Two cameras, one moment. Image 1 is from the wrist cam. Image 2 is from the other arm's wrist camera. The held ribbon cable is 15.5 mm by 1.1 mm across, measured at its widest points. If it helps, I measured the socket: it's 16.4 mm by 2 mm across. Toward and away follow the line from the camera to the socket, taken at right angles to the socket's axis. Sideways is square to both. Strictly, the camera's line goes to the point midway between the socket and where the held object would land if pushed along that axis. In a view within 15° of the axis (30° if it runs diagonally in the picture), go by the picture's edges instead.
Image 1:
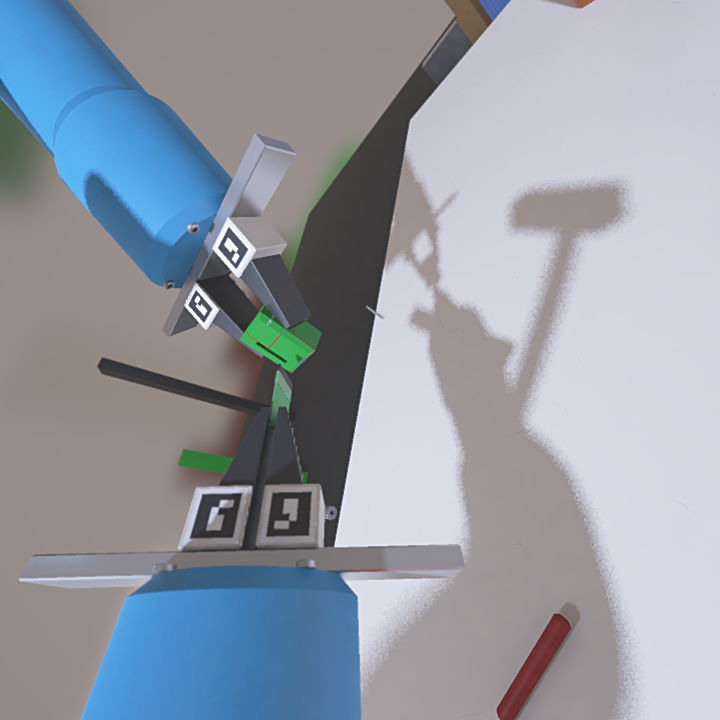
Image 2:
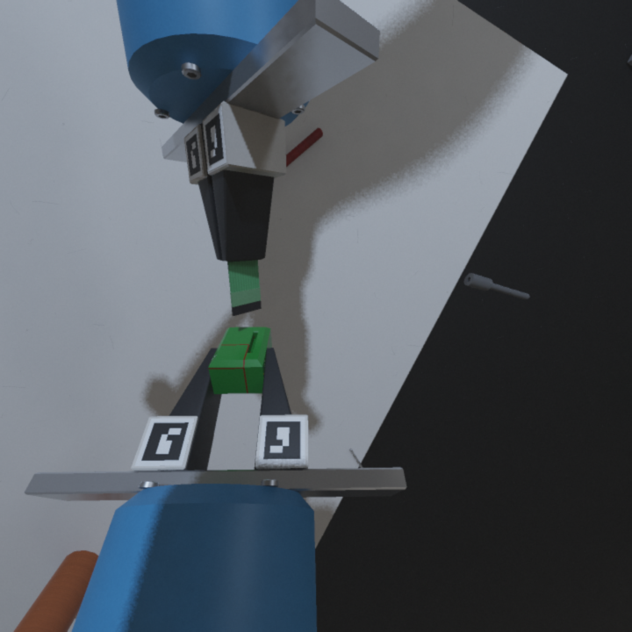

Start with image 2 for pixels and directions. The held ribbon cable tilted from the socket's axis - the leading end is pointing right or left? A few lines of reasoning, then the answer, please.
Leading end at [247, 312]
20 mm back along its center line: [243, 266]
If it were straight, that would be at [242, 268]
The difference has a component of 1.8 px right
At about 2.45 px/mm, that's 1.8 / 2.45 = 0.7 mm
Its rear end leans asin(0.7 / 20) = 2° that way, so its leading end points left
So: Left
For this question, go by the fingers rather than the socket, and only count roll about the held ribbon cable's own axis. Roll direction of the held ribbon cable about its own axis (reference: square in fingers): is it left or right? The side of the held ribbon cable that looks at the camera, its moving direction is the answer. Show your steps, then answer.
Across its leading end, its midline runs from [233, 315] to [260, 308]
Square in the fingers, that would run from [231, 315] to [262, 309]
So it's rolled about 11° right
So: Right
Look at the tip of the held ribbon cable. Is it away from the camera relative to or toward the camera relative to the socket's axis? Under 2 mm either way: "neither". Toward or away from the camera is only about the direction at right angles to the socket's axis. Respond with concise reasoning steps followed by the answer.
Image 2: leading end at [247, 312], socket at [252, 341]
Image 1: leading end at [285, 374], socket at [271, 353]
Let g be the gap along the axis, d the offset away from image 2's camera, and s the offset to the right in image 2
s ≈ -0.7 mm
In image 2 it looks 13.3 mm out along the axis: 0.84 g + 0.54 d = 13.3
In image 1 it looks 9.7 mm across the axis (right is positive): 1.0 d + 0.06 s = 9.7
Solving: g = 9.6 mm, d = 9.7 mm
So: Away
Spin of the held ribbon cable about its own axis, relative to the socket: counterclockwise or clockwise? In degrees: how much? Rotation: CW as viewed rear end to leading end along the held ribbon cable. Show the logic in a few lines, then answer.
Across its leading end, its midline runs from [233, 315] to [260, 308]
Matched to the socket, that would run from [243, 316] to [250, 307]
So it's rolled about 40° clockwise
So: Clockwise, 40°
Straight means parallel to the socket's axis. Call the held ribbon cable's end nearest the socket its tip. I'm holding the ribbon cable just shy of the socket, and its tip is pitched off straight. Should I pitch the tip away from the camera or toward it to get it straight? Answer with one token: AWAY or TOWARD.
AWAY
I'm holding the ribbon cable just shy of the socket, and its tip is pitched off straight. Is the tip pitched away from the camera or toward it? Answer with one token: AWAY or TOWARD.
TOWARD
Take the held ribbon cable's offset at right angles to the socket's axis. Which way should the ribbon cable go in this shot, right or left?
It should go right.
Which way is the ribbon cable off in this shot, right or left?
It's off to the left.
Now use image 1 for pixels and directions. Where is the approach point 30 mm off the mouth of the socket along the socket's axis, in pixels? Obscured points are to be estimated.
[246, 401]
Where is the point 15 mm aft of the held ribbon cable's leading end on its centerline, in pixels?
[281, 402]
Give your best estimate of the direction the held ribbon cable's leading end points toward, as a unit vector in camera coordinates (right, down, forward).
[-0.02, -0.76, 0.65]
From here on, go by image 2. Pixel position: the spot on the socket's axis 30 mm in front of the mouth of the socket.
[244, 275]
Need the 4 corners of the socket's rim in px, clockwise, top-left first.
[253, 331], [257, 331], [251, 352], [246, 352]
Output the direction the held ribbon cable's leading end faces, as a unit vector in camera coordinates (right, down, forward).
[0.01, 0.95, 0.30]
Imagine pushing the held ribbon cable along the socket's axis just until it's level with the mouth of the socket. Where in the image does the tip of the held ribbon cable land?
[249, 330]
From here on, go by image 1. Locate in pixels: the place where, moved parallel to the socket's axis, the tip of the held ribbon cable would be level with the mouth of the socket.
[291, 360]
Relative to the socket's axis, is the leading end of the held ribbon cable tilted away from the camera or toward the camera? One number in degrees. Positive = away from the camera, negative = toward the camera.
-2
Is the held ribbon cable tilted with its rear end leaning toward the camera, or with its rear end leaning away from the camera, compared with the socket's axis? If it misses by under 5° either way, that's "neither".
neither
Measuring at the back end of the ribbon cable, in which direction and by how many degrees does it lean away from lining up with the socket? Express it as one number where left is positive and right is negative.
-12°
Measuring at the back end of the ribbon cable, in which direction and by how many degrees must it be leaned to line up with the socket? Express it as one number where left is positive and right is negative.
+12°
